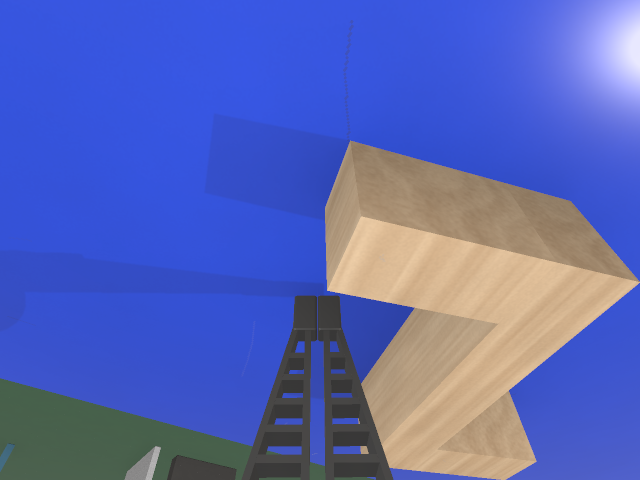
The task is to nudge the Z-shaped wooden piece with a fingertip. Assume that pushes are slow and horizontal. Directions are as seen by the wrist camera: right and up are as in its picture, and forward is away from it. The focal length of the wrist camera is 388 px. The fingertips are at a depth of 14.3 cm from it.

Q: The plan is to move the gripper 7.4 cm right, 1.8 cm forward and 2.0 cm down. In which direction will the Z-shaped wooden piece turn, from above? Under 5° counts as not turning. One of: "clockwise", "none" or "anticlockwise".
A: none
